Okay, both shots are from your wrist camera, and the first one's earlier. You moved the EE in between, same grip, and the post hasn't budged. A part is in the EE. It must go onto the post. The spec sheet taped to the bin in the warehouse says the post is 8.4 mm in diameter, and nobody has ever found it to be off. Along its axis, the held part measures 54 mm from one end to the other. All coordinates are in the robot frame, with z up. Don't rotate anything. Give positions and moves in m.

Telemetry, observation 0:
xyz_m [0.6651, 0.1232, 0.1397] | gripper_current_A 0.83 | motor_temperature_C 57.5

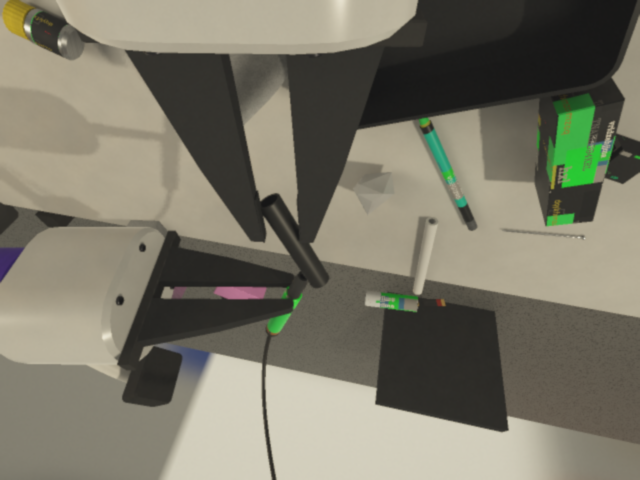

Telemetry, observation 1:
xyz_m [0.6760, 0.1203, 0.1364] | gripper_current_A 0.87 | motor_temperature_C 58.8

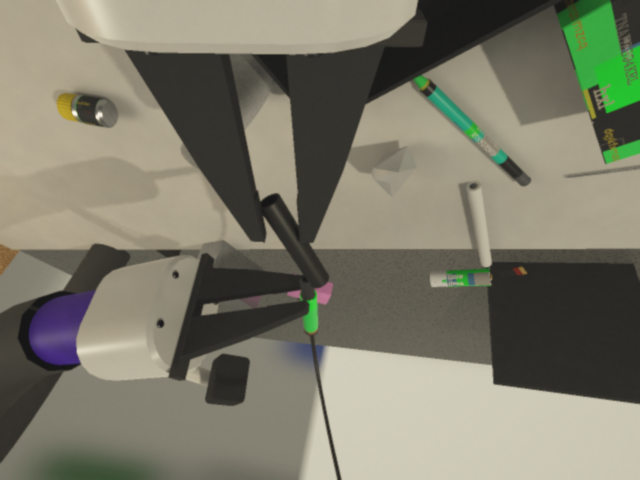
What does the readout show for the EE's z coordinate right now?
0.1364 m
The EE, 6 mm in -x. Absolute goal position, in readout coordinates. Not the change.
[0.6700, 0.1203, 0.1364]
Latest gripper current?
0.87 A
